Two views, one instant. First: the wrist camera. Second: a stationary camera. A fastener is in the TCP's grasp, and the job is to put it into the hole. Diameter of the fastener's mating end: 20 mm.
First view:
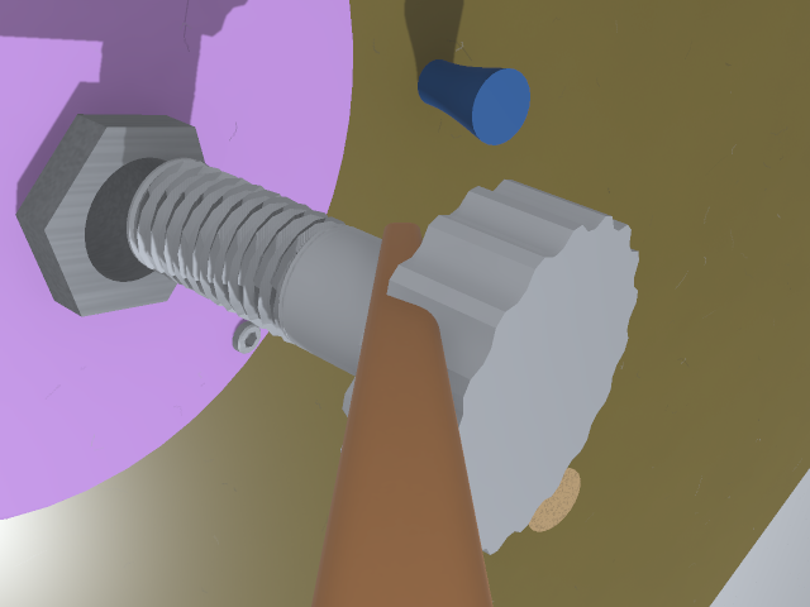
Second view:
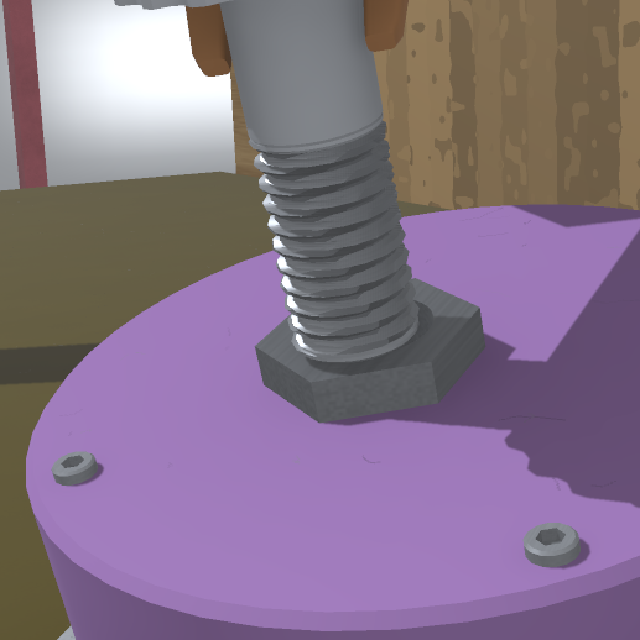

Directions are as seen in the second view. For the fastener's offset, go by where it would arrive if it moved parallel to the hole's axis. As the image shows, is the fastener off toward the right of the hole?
No

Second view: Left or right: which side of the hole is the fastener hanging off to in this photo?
left

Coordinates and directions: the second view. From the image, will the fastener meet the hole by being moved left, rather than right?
No

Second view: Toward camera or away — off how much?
5.2 mm toward the camera.
